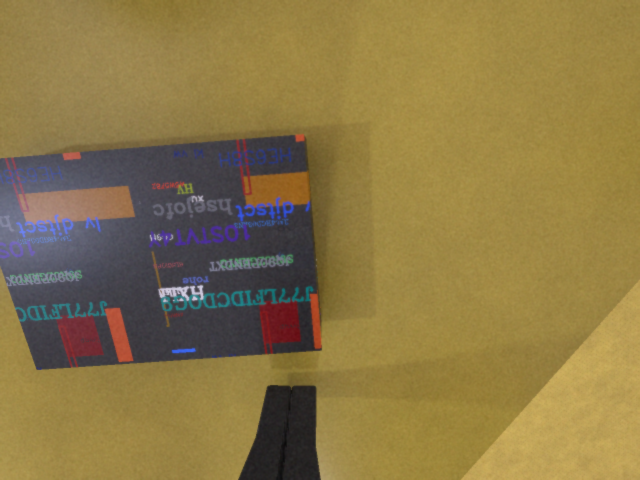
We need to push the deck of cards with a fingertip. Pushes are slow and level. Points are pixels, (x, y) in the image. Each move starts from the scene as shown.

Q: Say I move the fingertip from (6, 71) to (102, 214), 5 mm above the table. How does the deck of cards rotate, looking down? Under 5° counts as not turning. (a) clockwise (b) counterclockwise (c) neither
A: b

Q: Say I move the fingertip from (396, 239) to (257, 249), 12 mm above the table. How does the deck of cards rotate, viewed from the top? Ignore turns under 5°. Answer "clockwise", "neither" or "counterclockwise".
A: neither
